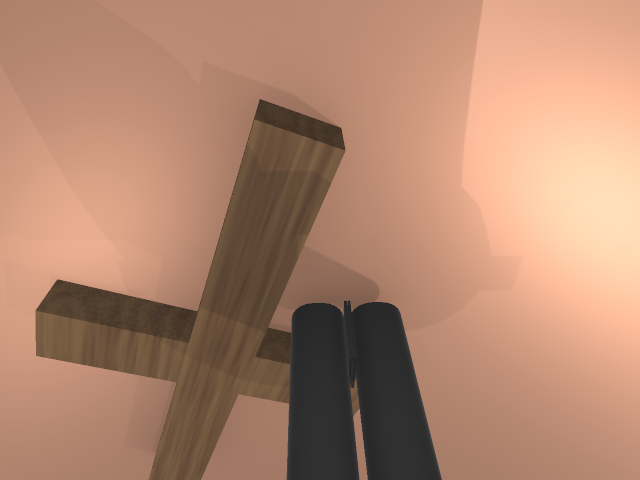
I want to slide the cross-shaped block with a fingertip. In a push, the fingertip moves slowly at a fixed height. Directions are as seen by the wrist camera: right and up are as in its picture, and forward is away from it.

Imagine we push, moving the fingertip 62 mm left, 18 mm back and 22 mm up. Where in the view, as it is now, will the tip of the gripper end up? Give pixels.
[65, 231]

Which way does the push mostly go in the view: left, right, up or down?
left

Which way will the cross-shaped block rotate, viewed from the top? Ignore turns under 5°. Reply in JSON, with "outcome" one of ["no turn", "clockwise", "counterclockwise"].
{"outcome": "counterclockwise"}
